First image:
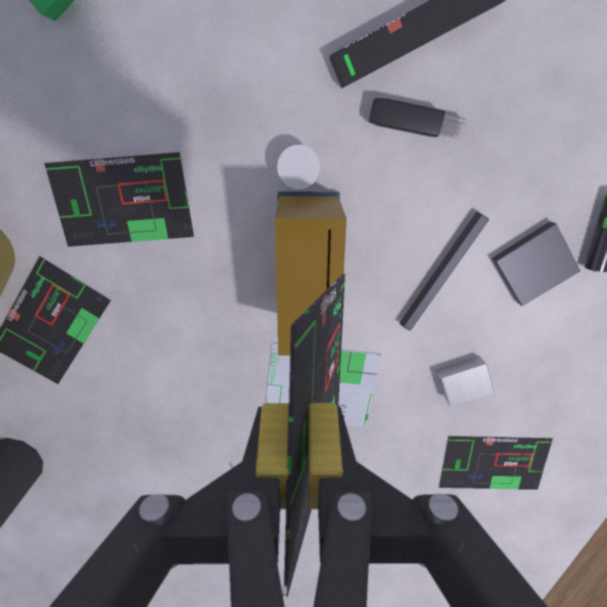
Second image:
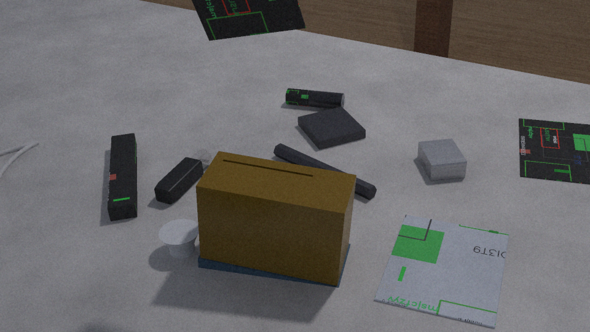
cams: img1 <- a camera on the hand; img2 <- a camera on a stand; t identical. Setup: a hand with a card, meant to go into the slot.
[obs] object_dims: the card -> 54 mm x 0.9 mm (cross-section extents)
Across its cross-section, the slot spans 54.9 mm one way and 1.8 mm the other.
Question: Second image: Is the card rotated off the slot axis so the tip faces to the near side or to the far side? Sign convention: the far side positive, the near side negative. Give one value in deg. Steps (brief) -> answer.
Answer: Tip at (256, 34)
10 mm back along its center line: (250, 17)
If it were straight, that would be at (256, 15)
The difference has a component of 0.9 px to the near side
At about 0.74 px/mm, that's 0.9 / 0.74 = 1.2 mm
Its rear end leans asin(1.2 / 10) = 7° that way, so its tip points to the far side
So: +7
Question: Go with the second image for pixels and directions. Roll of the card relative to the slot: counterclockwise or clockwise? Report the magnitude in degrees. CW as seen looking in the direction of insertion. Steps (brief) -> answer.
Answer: Across its tip, its midline runs from (211, 40) to (303, 28)
Matched to the slot, that would run from (211, 40) to (303, 28)
So it's rolled about 0°
So: 0°
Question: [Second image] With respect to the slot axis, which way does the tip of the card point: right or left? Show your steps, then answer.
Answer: Tip at (256, 34)
10 mm back along its center line: (250, 17)
If it were straight, that would be at (256, 15)
The difference has a component of 6.3 px left
At about 1.99 px/mm, that's 6.3 / 1.99 = 3.2 mm
Its rear end leans asin(3.2 / 10) = 19° that way, so its tip points right
So: right
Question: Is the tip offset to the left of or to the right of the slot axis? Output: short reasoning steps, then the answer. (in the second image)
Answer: Tip at (256, 34), slot at (267, 168)
Gap along the axis ≈ 82.1 mm
Pushed straight in, it lands at (255, 166)
Its miss has a component of 11.5 px left
Scale that way ≈ 1.71 px/mm
Offset = 11.5 / 1.71 = 6.7 mm
So: left
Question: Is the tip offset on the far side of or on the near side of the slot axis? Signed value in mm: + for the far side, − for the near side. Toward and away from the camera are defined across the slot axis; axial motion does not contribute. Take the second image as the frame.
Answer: +1.7
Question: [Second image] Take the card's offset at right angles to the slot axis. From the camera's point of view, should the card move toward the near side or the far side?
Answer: Toward the near side.
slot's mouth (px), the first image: (328, 277)
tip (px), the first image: (340, 345)
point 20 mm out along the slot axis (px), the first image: (330, 292)
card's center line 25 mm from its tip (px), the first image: (332, 365)
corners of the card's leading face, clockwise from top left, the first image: (342, 277), (345, 277), (338, 409), (336, 408)
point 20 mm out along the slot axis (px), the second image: (267, 139)
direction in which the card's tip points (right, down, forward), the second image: [0.28, 0.71, 0.65]
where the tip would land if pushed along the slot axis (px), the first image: (328, 265)
